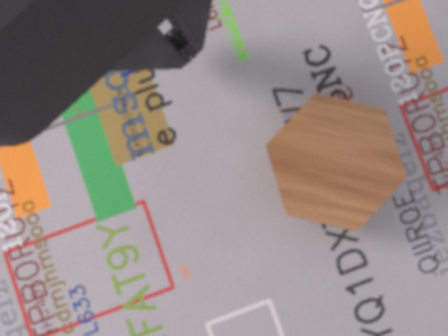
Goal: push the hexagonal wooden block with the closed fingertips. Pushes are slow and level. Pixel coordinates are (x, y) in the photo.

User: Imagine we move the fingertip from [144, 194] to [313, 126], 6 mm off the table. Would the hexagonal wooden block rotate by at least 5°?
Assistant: Yes.
